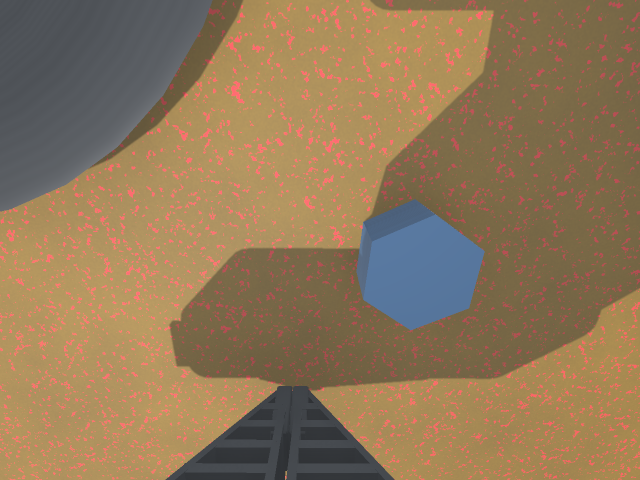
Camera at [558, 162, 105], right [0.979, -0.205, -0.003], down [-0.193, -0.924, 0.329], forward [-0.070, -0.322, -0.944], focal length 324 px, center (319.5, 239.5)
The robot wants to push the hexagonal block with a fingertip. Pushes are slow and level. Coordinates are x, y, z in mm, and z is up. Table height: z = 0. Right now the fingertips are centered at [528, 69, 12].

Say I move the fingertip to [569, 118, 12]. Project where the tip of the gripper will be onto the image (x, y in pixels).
[383, 263]

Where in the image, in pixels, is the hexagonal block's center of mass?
[413, 262]

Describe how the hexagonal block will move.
It slides, and turns clockwise by about 30° (seen from above).
